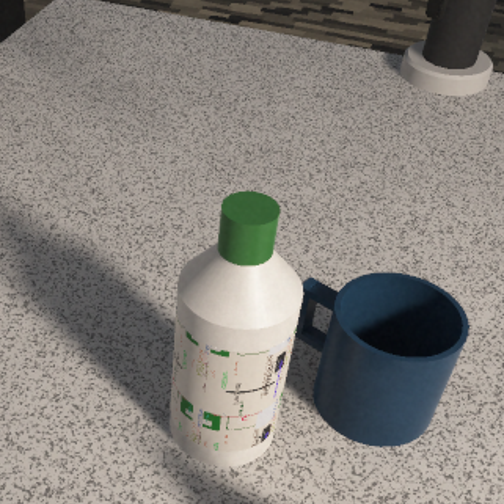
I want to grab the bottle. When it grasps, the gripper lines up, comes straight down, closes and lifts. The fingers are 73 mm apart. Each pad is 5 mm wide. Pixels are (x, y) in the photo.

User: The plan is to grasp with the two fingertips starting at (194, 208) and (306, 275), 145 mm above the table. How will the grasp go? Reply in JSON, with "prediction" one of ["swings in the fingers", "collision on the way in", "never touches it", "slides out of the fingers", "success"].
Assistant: {"prediction": "success"}
